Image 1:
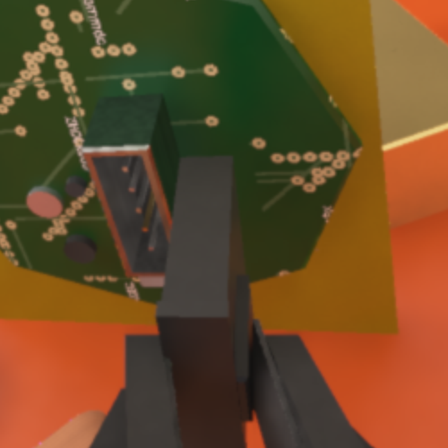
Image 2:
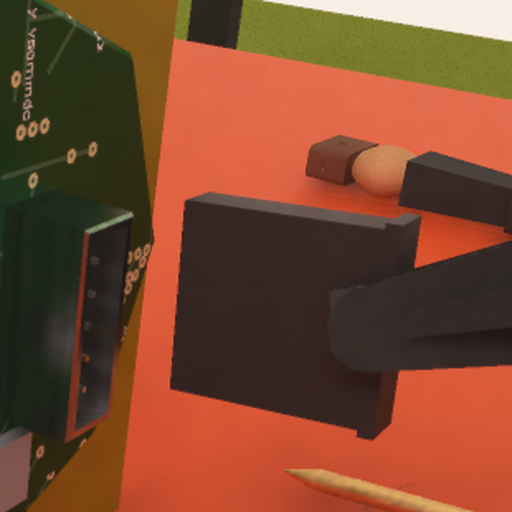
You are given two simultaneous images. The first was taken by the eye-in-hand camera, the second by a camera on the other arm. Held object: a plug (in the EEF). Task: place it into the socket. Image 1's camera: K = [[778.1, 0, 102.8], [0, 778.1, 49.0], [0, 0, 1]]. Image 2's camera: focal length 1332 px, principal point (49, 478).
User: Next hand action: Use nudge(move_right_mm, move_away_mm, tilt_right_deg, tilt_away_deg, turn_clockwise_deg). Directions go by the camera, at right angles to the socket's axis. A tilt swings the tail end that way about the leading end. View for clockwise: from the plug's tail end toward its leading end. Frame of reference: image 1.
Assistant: nudge(-11.1, 7.0, -3, 6, -4)
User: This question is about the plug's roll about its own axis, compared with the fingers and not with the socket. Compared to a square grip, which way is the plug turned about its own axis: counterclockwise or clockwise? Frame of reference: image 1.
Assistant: counterclockwise
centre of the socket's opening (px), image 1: (136, 217)
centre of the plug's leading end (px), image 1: (215, 225)
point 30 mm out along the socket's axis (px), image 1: (87, 410)
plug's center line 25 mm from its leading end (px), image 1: (205, 385)
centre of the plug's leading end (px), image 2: (187, 291)
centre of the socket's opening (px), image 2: (100, 330)
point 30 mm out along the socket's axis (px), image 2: (326, 408)
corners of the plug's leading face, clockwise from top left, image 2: (183, 199), (206, 191), (191, 375), (168, 388)
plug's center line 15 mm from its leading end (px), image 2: (300, 311)
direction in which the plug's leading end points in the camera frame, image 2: [-0.86, -0.23, 0.46]
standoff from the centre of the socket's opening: 4.3 mm
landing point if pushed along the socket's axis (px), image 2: (158, 282)
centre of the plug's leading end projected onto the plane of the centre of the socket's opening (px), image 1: (219, 202)
